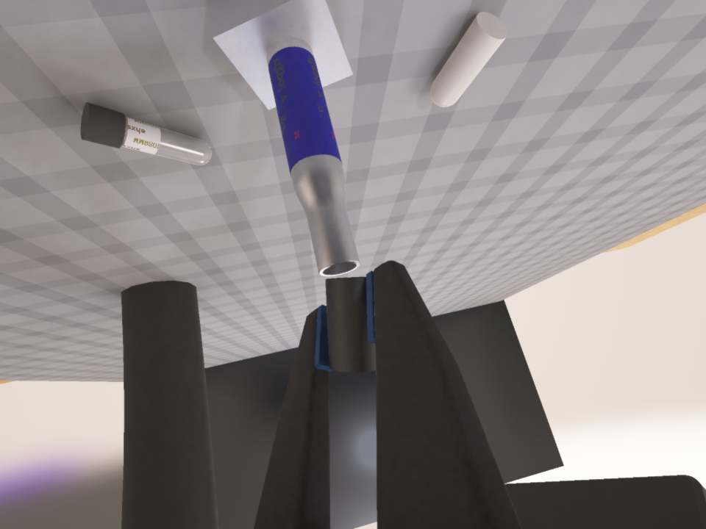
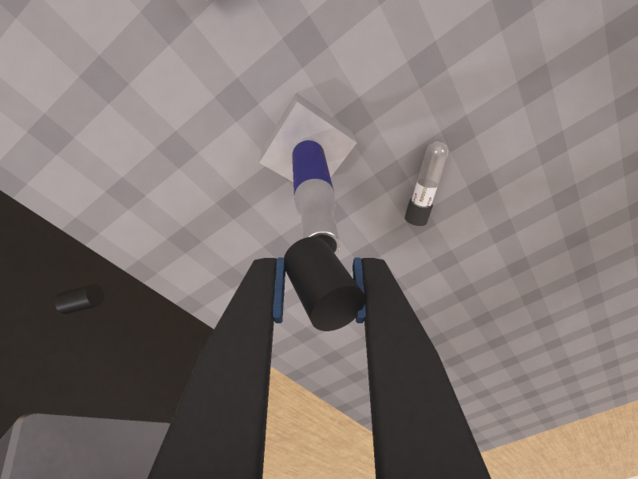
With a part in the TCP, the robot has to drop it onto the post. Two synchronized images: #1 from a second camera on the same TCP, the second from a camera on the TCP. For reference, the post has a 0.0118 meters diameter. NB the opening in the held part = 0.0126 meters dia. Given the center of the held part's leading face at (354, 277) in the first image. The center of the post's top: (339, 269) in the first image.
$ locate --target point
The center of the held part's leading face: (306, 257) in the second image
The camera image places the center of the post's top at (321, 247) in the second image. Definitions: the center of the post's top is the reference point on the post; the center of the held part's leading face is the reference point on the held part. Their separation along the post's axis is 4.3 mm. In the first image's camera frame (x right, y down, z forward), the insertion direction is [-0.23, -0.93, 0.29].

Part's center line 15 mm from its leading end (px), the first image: (356, 334)
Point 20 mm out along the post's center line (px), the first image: (356, 340)
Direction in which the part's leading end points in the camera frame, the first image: [-0.05, -1.00, 0.05]
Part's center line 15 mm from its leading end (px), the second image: (326, 289)
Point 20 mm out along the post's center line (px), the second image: (328, 293)
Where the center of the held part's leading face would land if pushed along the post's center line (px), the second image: (305, 248)
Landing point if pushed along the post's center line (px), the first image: (350, 262)

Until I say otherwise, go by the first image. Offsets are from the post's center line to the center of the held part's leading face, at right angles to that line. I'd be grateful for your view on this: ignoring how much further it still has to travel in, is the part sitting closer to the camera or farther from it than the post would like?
closer

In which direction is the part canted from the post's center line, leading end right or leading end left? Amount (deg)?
11° right

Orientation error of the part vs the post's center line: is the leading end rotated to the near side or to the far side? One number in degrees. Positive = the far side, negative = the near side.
-14

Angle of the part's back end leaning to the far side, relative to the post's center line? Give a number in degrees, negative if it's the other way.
14
